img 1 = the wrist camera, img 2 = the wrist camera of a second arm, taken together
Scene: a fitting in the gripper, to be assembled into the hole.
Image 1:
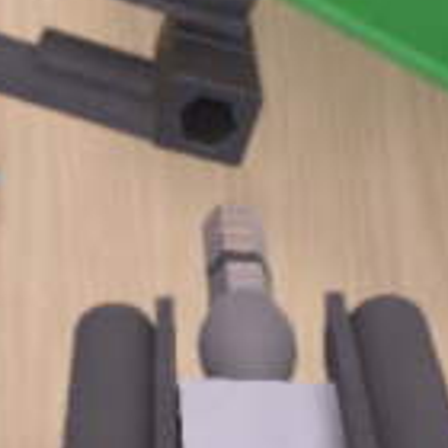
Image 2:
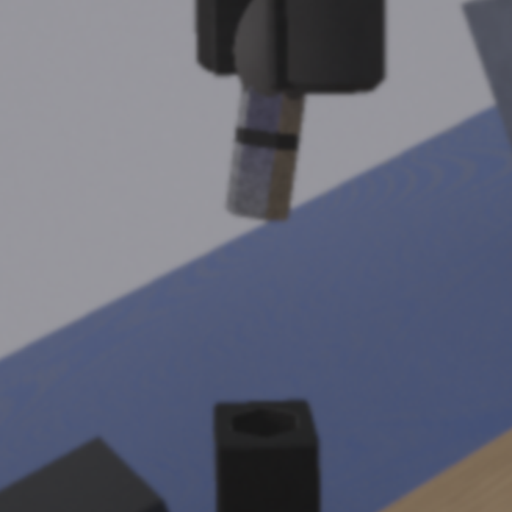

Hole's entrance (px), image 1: (207, 122)
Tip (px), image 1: (232, 222)
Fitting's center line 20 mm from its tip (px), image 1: (247, 348)
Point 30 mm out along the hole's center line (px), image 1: (215, 241)
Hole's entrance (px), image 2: (263, 421)
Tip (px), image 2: (256, 215)
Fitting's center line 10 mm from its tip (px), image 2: (267, 132)
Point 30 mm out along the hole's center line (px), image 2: (258, 179)
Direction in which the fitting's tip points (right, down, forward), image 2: [-0.13, 0.98, 0.13]
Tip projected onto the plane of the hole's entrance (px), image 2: (261, 413)
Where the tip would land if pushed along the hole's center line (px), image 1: (223, 125)

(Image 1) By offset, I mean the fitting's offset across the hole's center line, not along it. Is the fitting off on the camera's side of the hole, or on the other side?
the other side

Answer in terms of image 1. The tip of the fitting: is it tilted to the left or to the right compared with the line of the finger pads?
Left

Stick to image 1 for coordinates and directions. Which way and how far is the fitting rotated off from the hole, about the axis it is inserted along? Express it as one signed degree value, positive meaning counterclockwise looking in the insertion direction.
+11°

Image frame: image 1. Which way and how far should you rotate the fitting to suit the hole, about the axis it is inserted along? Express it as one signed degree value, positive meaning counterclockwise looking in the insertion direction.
-11°

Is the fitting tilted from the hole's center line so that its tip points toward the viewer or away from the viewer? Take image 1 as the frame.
Toward

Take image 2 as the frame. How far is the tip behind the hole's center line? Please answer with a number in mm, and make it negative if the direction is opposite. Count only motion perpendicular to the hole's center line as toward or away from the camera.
2.3

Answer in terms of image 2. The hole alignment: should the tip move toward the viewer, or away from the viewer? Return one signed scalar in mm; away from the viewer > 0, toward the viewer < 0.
-2.3
